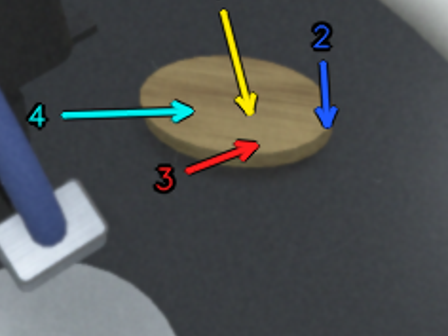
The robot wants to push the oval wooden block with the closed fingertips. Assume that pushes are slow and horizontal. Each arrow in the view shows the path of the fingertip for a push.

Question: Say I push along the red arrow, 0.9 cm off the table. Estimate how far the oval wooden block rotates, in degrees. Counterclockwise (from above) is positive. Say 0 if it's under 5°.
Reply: 23
